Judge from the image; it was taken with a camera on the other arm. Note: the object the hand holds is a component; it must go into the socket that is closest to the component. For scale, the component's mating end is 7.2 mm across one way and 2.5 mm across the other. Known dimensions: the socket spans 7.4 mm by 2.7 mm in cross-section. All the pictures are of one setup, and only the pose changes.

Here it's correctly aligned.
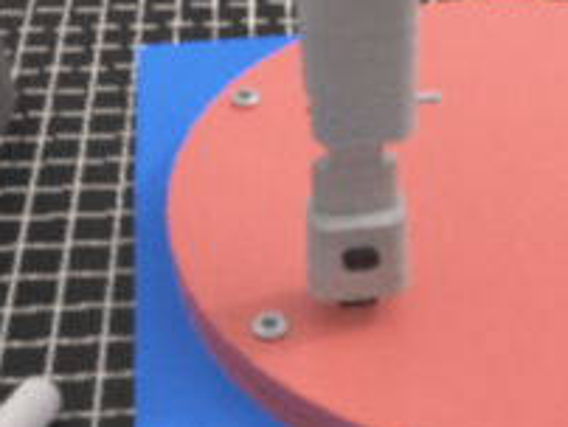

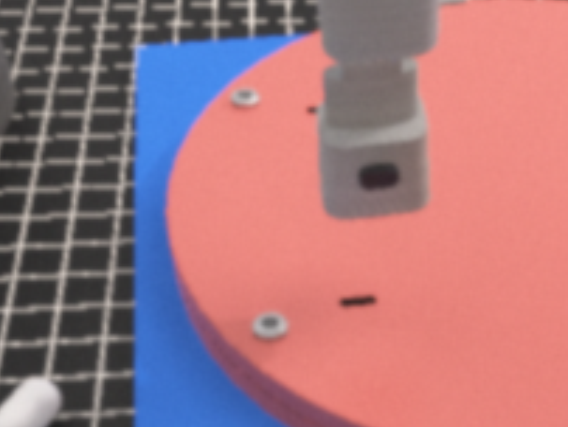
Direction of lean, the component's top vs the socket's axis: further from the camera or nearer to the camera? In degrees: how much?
9° nearer
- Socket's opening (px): (358, 301)
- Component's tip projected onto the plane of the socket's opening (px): (376, 299)

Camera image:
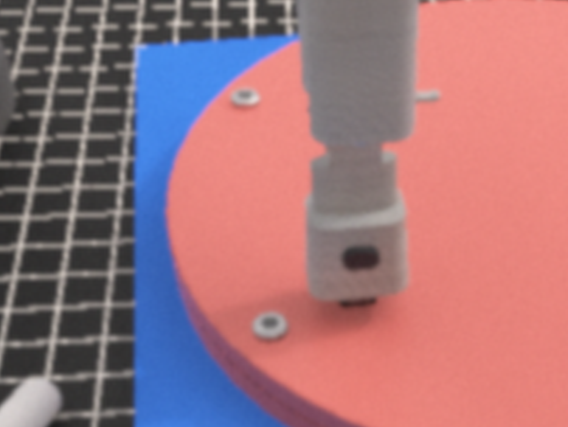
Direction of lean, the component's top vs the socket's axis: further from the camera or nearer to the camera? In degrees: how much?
0°
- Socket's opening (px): (358, 301)
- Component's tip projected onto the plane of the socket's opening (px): (358, 301)

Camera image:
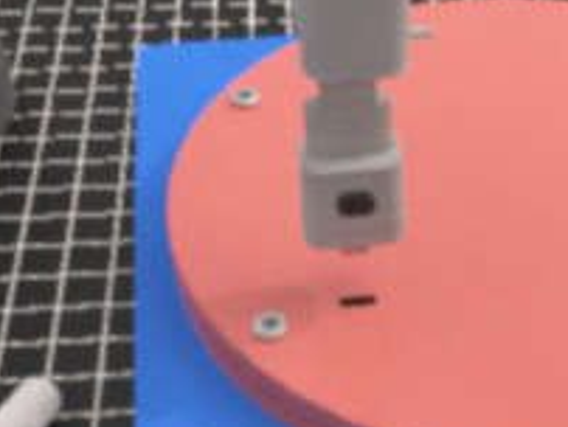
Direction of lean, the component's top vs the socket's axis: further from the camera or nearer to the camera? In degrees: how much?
0°
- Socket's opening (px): (358, 301)
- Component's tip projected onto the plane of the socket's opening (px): (356, 289)

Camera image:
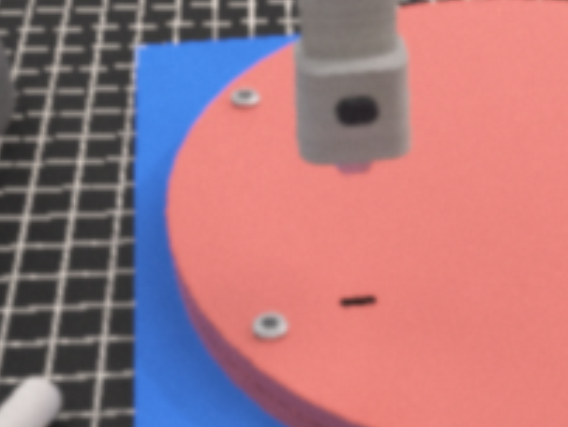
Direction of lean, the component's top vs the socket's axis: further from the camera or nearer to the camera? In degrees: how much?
0°
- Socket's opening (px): (358, 301)
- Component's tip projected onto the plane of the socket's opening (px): (358, 301)

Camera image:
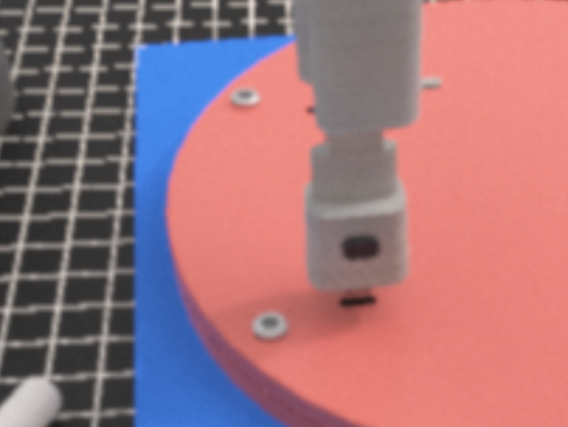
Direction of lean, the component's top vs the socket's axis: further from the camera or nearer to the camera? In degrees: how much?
0°
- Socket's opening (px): (358, 301)
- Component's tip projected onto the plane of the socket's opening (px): (358, 301)
